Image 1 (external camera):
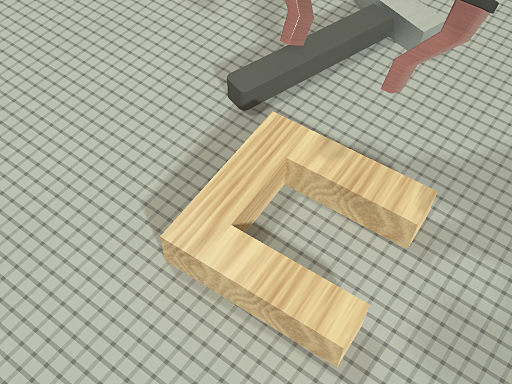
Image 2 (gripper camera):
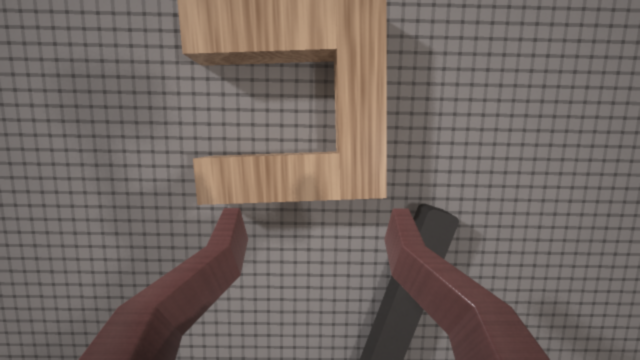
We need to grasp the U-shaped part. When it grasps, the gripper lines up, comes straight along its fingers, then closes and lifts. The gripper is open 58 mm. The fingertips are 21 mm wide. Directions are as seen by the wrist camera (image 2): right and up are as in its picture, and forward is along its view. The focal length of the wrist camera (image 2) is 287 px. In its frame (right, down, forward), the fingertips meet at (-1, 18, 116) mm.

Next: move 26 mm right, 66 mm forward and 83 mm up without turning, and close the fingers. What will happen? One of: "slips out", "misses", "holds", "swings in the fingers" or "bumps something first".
holds

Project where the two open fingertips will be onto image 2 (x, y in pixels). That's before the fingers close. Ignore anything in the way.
(312, 76) and (404, 77)

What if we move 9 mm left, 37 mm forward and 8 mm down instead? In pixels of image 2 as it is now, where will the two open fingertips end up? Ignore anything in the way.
(246, 228) and (355, 228)

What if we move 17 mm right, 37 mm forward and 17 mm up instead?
(294, 182) and (402, 182)
